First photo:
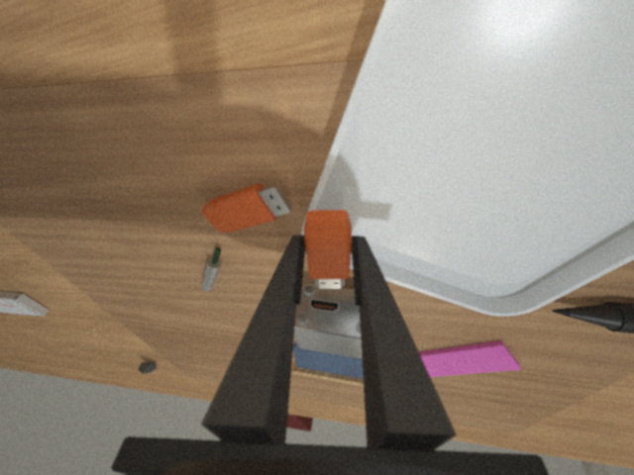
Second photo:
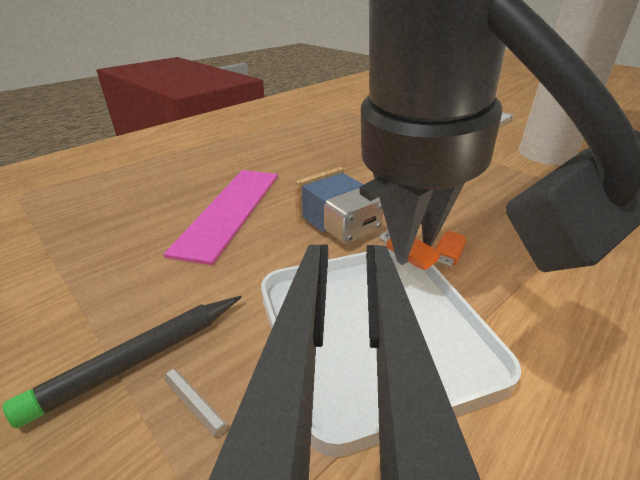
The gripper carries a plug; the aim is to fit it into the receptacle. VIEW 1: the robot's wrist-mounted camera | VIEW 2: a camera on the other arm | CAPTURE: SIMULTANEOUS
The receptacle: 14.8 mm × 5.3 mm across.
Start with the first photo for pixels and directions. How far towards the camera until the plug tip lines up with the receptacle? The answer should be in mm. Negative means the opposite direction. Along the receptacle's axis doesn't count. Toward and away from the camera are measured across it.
-1.1
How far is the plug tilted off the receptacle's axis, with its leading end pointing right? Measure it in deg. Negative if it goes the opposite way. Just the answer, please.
2
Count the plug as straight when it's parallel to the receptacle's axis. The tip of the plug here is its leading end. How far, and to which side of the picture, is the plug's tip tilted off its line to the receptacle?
2° to the right
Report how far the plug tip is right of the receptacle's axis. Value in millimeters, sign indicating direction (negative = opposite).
2.9
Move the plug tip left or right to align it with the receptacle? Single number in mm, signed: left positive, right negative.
2.9
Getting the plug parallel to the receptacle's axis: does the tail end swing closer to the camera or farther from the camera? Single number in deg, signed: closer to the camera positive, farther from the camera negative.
1
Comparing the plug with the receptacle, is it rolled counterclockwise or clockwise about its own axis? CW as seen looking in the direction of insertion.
counterclockwise
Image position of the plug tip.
(329, 284)
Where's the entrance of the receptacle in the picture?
(324, 305)
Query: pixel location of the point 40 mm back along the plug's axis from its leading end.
(327, 221)
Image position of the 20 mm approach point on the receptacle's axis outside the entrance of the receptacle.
(323, 283)
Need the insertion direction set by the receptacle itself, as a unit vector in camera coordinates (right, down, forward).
[0.03, 0.71, 0.71]
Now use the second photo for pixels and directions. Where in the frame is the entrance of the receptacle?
(369, 220)
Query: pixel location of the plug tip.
(385, 233)
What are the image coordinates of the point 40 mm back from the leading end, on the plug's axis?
(428, 260)
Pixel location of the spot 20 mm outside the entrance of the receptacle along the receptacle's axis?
(387, 232)
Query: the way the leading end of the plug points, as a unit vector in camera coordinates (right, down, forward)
[-0.64, -0.48, 0.60]
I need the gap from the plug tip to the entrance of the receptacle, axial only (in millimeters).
20.8 mm
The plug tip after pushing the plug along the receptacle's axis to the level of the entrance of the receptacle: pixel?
(366, 221)
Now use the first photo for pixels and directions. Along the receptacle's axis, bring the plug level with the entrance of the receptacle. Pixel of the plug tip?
(329, 307)
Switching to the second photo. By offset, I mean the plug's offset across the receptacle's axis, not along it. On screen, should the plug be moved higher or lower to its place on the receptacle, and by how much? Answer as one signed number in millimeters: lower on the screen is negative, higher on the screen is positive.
+1.5 mm
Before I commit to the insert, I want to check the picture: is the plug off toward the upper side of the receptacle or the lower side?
It's off toward the lower side in the picture.
